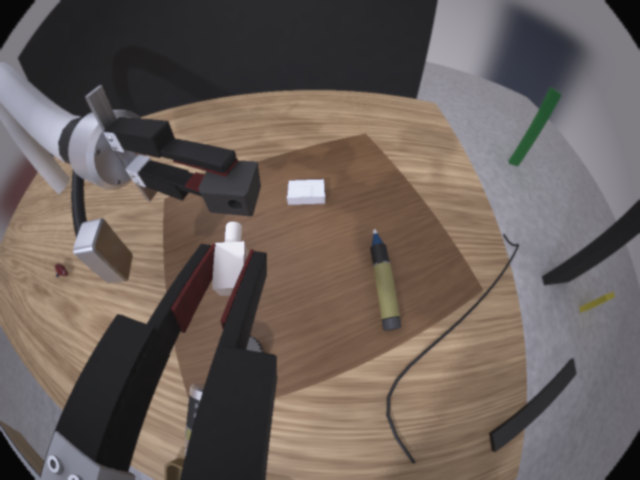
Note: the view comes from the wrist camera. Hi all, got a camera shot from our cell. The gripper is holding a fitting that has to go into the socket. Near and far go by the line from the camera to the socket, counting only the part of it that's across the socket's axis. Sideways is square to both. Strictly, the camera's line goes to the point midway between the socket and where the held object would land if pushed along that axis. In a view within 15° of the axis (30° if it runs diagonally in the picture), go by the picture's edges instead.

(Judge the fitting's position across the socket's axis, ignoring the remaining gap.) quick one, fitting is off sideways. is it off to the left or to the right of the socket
to the right
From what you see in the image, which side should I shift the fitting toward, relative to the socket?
The left
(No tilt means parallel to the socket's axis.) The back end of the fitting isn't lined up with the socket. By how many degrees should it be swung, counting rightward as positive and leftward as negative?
-10°
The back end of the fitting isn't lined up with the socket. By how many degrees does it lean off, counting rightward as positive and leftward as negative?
+10°
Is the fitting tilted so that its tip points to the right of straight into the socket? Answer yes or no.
no
